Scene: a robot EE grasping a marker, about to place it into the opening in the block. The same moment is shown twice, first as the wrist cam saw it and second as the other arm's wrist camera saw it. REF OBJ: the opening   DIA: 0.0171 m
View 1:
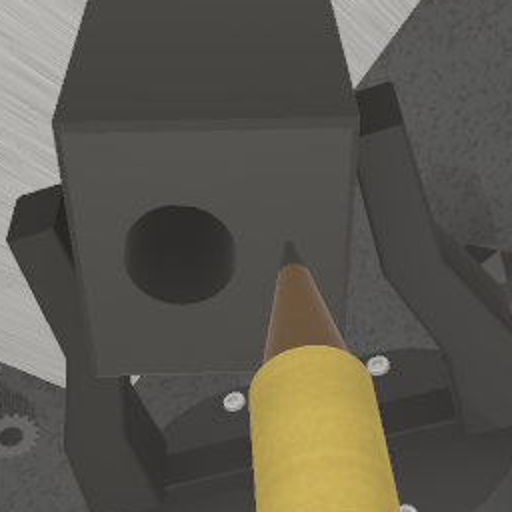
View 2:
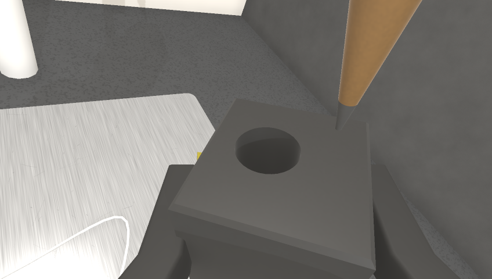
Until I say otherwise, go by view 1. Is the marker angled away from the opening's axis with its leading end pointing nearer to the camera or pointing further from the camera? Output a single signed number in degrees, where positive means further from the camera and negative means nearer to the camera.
0
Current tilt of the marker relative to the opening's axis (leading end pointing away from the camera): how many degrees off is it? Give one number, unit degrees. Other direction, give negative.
0
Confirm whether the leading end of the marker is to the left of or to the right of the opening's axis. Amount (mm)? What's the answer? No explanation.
right, 15.8 mm
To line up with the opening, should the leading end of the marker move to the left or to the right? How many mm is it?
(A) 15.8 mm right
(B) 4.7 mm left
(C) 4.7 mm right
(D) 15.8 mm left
D
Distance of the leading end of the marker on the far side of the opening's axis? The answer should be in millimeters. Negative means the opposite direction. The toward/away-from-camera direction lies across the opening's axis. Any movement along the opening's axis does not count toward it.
-5.5
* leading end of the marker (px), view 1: x=289, y=245
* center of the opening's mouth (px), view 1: x=180, y=256
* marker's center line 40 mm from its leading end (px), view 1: x=317, y=439
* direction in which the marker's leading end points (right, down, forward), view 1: [-0.05, -0.69, 0.72]
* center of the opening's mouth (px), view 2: x=267, y=148
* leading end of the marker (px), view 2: x=338, y=128
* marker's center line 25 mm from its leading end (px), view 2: x=375, y=22
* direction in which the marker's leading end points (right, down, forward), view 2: [-0.04, 0.74, 0.68]
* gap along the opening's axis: 6.4 mm
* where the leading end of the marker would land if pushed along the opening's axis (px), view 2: x=332, y=147
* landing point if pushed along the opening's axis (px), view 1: x=286, y=221
